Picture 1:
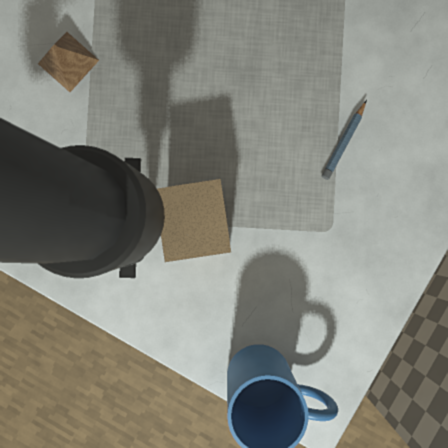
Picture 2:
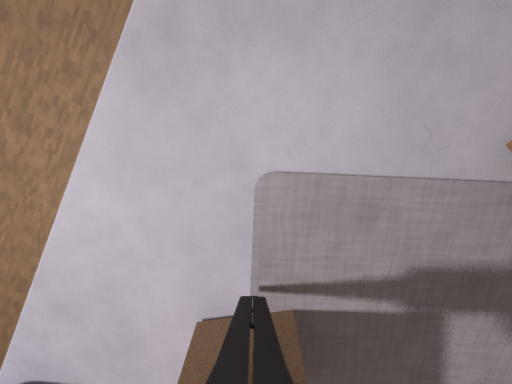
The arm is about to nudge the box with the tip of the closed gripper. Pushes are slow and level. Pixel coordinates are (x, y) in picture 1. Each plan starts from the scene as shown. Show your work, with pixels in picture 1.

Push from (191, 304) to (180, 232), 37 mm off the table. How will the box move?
Center of mass: (195, 221)
Looking along the push, its line passes 17 mm left of the center of mass.
Pushing on the left turns it clockwise.
Answer: It slides, and turns clockwise by about 30° (seen from above).

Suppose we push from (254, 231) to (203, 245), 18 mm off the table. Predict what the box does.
Center of mass: (195, 221)
Looking along the push, its line passes 26 mm left of the center of mass.
Pushing on the left turns it clockwise.
Answer: It slides, and turns clockwise by about 25° (seen from above).

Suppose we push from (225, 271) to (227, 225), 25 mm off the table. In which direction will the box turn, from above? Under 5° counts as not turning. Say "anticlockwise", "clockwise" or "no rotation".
Center of mass: (195, 221)
Looking along the push, its line passes 31 mm right of the center of mass.
Pushing on the right turns it counterclockwise.
Answer: anticlockwise

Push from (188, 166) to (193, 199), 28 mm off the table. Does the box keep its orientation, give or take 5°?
Center of mass: (195, 221)
The line of the push goes through the center of mass.
That leaves almost no lever to turn it.
Answer: Yes

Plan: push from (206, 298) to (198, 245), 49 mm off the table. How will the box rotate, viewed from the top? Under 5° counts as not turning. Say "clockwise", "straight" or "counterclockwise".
Center of mass: (195, 221)
The line of the push goes through the center of mass.
That leaves almost no lever to turn it.
Answer: straight
